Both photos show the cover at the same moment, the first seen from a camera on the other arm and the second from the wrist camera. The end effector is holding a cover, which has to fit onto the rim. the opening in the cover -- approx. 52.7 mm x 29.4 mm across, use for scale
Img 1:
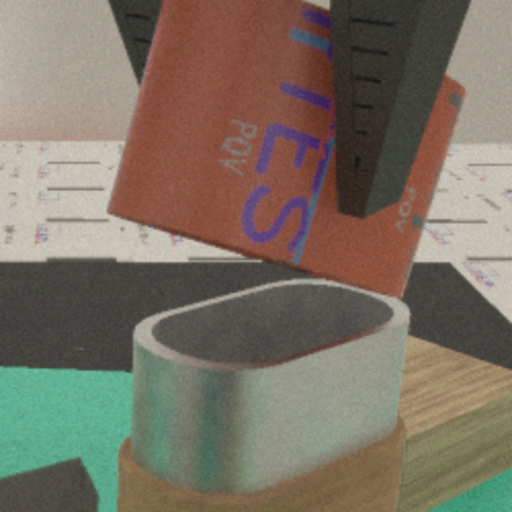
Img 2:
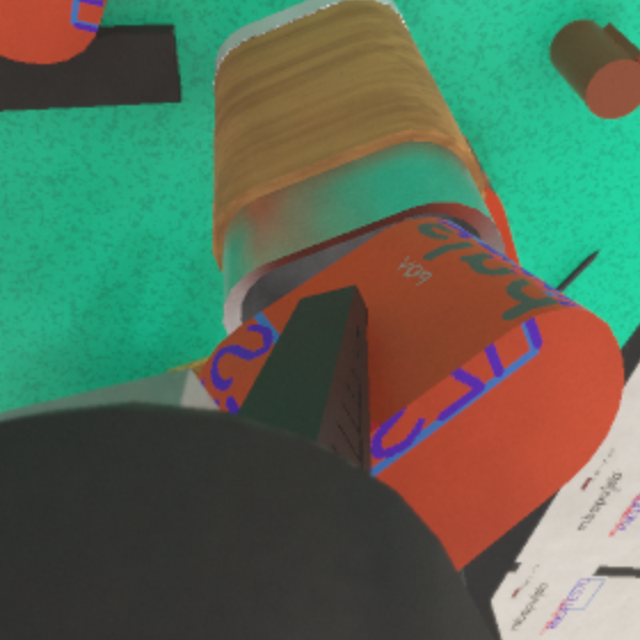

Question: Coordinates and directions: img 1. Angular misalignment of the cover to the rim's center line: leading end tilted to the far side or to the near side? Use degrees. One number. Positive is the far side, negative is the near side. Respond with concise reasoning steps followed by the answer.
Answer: If it were straight, the cover would be seen about 73° from end-on
It's seen about 91° from end-on
Its rear end leans 91 - 73 = 18° to the far side, so its leading end points to the near side
So: -18
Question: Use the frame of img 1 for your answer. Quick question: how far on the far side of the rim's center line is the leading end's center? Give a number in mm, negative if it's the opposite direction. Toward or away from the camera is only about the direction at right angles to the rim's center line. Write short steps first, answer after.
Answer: Img 1: leading end at (259, 258), rim at (275, 320)
Img 2: leading end at (349, 346), rim at (366, 293)
Let g be the gap along the axis, d the offset away from img 1's camera, and s the offset to the right in img 1
s ≈ -3.4 mm
In img 1 it looks 9.5 mm out along the axis: 0.94 g + 0.34 d = 9.5
In img 2 it looks 7.8 mm out along the axis: 0.65 g - 0.6 d + 0.46 s = 7.8
Solving: g = 11.3 mm, d = -3.3 mm
So: -3.3
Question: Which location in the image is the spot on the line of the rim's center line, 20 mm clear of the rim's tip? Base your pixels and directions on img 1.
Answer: (285, 199)
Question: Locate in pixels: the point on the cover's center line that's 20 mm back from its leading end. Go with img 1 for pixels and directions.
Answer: (296, 132)
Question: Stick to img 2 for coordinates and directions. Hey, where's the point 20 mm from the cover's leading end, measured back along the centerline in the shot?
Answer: (411, 414)
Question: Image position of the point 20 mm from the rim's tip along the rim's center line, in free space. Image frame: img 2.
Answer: (385, 376)
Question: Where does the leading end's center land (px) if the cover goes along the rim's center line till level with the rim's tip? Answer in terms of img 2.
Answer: (340, 301)
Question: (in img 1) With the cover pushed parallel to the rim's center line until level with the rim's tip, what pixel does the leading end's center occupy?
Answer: (254, 325)
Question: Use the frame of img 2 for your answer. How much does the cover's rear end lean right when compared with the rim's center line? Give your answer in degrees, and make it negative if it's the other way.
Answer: 21
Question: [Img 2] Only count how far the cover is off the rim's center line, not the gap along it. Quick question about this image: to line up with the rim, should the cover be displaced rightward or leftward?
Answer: It should be displaced rightward.
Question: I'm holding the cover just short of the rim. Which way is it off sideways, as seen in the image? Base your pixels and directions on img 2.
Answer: Left.
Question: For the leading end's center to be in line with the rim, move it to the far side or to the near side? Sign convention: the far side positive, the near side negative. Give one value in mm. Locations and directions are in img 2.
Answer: -0.7
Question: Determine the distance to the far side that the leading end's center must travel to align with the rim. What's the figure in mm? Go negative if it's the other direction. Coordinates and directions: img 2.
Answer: -0.7
